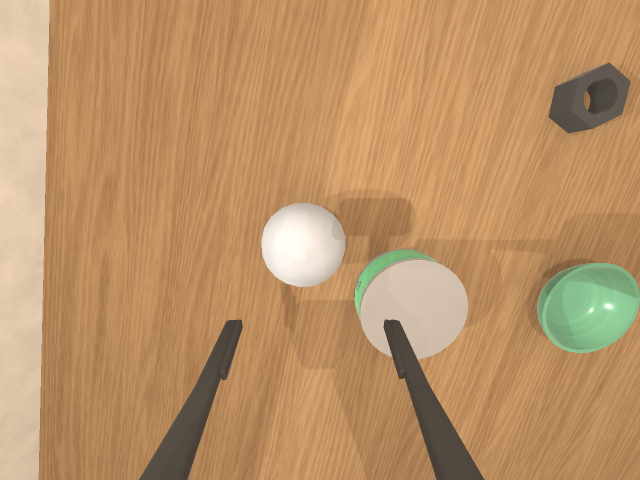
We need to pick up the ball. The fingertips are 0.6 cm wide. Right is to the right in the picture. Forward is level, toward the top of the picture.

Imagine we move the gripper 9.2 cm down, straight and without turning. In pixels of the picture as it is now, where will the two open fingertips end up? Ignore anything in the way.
(269, 269) and (357, 269)

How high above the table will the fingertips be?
0.6 cm

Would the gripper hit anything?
Yes

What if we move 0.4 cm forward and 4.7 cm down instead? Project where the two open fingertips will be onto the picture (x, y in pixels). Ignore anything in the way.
(259, 284) and (367, 284)

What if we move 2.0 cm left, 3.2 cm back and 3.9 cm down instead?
(230, 336) and (338, 336)

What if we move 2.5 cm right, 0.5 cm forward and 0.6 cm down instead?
(290, 309) and (426, 309)

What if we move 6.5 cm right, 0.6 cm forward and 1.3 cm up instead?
(368, 323) and (520, 322)

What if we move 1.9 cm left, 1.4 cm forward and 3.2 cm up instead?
(175, 331) and (359, 331)

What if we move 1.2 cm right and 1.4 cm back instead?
(265, 345) and (403, 345)

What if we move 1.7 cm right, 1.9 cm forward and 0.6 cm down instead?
(274, 285) and (412, 285)

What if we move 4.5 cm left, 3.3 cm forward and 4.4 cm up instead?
(75, 302) and (293, 302)
